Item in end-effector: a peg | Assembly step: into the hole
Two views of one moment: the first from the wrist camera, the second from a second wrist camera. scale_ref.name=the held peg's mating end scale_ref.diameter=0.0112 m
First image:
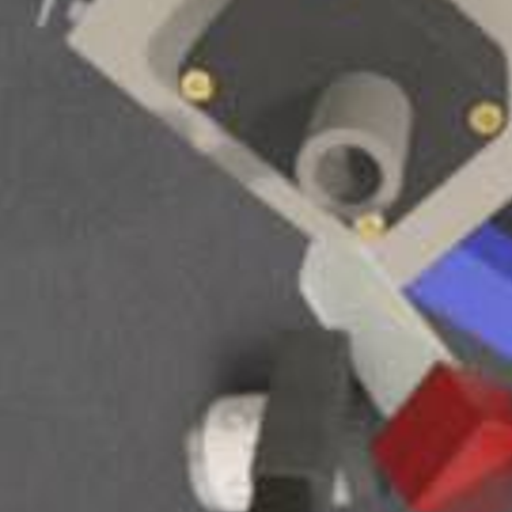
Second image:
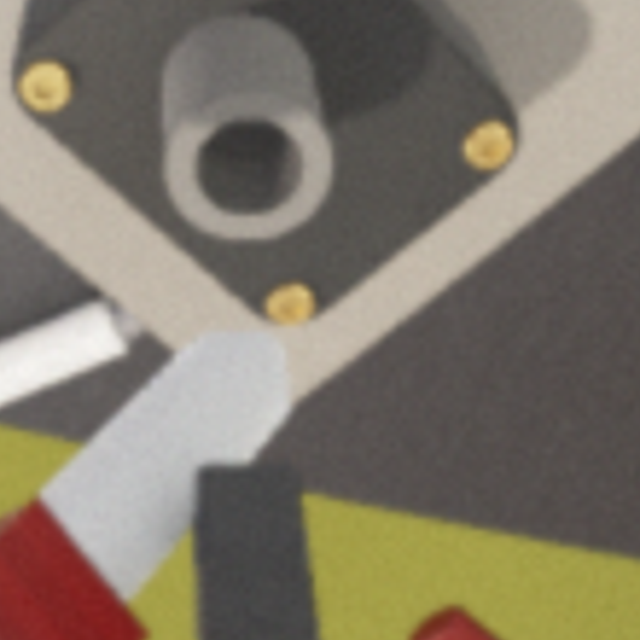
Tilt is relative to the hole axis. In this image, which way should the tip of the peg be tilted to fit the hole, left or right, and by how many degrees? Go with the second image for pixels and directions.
Left, 29.9 degrees
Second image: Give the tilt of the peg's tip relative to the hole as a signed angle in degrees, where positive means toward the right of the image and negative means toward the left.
+29.9°
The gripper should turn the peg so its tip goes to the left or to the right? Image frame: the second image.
So the tip goes to the left.
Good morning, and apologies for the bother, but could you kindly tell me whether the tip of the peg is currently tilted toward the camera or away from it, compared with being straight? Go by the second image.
Away
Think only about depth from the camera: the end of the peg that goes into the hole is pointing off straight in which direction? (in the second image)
Away from the camera
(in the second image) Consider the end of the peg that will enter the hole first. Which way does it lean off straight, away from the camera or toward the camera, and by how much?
Away from the camera, 5.6°
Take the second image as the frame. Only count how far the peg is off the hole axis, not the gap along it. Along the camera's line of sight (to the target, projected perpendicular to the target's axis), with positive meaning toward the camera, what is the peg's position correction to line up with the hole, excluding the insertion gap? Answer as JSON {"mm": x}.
{"mm": 5}
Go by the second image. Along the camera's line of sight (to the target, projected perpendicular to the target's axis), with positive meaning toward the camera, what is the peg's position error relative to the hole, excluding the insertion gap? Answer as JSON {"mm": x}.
{"mm": -5}
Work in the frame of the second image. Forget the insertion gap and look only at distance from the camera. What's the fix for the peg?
Move it toward the camera.
